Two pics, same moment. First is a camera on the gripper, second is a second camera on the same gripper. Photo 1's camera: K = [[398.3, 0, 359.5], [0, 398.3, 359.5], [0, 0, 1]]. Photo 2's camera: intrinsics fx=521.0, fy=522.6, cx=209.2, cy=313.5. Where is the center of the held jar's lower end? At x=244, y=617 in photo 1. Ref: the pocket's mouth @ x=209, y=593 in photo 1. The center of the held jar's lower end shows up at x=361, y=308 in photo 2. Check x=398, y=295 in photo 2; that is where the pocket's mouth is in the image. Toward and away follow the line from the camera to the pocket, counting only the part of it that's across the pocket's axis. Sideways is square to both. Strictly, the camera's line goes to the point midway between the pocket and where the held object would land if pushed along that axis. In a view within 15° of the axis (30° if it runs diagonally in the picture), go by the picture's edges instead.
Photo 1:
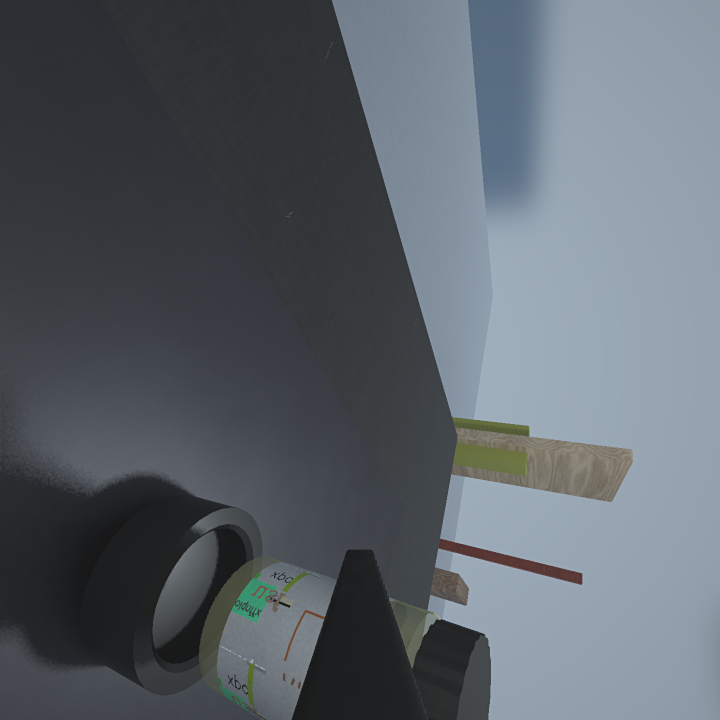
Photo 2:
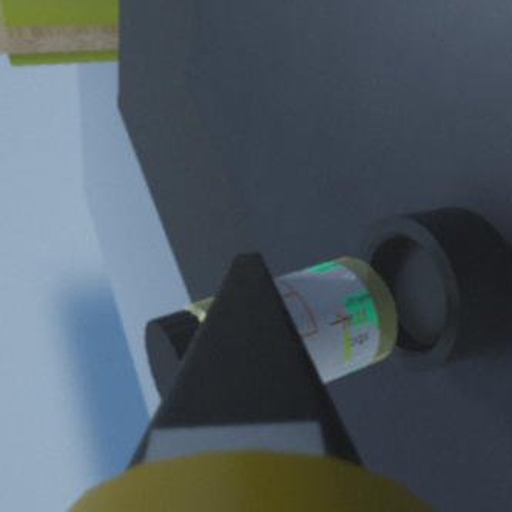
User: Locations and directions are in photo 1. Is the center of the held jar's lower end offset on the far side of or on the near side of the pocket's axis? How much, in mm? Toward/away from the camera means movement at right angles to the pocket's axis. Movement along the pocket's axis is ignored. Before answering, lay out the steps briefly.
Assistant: Photo 1: leading end at x=244, y=617, pocket at x=209, y=593
Photo 2: leading end at x=361, y=308, pocket at x=398, y=295
Let g be the gap along the axis, d the offset away from photo 1's camera, and s the offset downward in photo 1
s ≈ 2.8 mm
In photo 1 it looks 14.3 mm out along the axis: 0.8 g + 0.6 d - 0.01 s = 14.3
In photo 2 it looks 1.6 mm across the axis (down is positive): -0.93 d - 0.37 s = 1.6
Solving: g = 20.0 mm, d = -2.8 mm
Answer: Near side, 2.8 mm

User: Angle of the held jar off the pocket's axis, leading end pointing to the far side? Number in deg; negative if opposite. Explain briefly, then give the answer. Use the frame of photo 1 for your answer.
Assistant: If it were straight, the held jar would be seen about 58° from end-on
It's seen about 52° from end-on
Its rear end leans 58 - 52 = 6° to the near side, so its leading end points to the far side
Answer: 6
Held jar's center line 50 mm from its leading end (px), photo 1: x=371, y=676
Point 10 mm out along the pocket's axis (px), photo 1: x=230, y=601
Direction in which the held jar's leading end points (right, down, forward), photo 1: [-0.86, 0.00, 0.51]
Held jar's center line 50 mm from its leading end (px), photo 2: x=245, y=349
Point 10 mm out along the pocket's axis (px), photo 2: x=376, y=300
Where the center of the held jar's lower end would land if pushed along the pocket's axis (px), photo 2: x=405, y=298
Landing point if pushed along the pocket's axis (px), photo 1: x=201, y=599

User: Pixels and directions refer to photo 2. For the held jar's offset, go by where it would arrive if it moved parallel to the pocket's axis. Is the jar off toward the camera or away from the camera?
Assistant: toward the camera

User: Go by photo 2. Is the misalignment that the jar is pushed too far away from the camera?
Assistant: No
